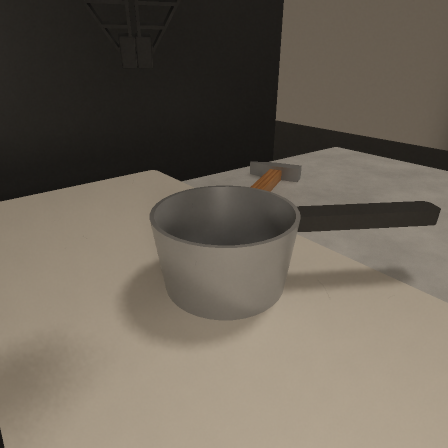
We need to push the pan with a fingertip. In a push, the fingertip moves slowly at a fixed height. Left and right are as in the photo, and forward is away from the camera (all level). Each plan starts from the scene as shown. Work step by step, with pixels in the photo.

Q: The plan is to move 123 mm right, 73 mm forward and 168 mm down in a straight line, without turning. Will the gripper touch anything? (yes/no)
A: Path of the gripper's tip: (137, 66) to (294, 248)
Height above the table: 175 mm to 7 mm
After 161 mm, a finger hits the pan at (287, 202).
Answer: yes

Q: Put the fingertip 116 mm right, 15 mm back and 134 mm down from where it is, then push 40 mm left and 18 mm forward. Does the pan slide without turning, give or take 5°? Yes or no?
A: Center of mass: (234, 252)
Path: (312, 269) to (255, 256)
Looking along the push, its line passes 20 mm left of the center of mass.
Pushing on the left turns it clockwise.
Answer: No

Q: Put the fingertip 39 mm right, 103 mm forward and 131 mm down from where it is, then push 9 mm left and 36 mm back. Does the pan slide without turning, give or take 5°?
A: Center of mass: (234, 252)
Path: (212, 203) to (202, 218)
Looking along the push, its line passes 38 mm right of the center of mass.
Pushing on the right turns it counterclockwise.
Answer: No

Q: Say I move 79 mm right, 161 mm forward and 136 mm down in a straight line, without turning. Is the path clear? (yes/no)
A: Path of the gripper's tip: (137, 66) to (246, 189)
Height above the table: 175 mm to 39 mm
Nothing is in the way.
Answer: yes
